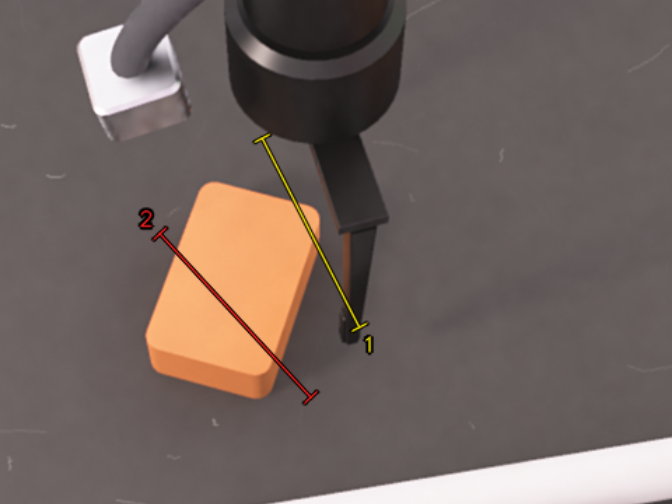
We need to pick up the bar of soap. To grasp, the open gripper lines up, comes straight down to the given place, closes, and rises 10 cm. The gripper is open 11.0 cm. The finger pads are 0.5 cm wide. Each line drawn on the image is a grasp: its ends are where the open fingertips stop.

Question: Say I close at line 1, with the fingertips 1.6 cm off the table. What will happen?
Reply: It slips out as the fingers close.
